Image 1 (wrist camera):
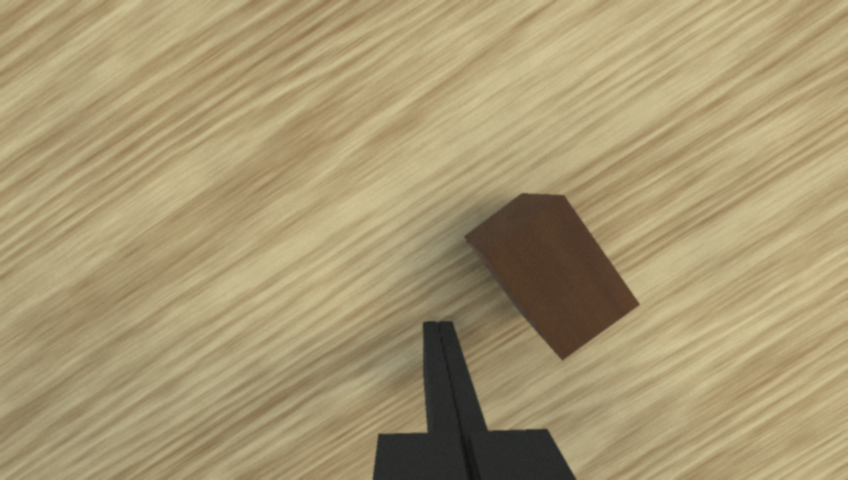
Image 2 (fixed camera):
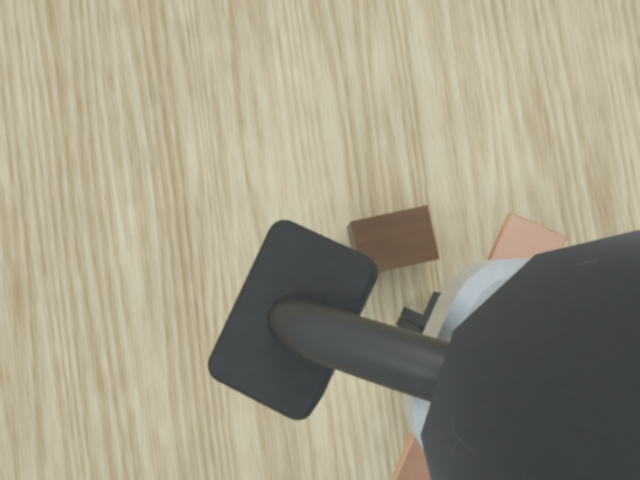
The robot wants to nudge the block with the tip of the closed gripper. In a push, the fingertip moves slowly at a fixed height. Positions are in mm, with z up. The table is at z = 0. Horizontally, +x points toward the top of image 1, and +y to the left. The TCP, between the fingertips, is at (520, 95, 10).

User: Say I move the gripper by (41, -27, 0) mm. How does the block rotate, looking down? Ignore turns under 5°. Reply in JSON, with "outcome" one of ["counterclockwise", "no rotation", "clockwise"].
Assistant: {"outcome": "clockwise"}

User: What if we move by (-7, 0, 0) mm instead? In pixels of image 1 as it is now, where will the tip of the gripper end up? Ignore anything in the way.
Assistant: (437, 368)

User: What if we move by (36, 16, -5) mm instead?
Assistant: (394, 253)

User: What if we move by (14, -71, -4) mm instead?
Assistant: (621, 308)
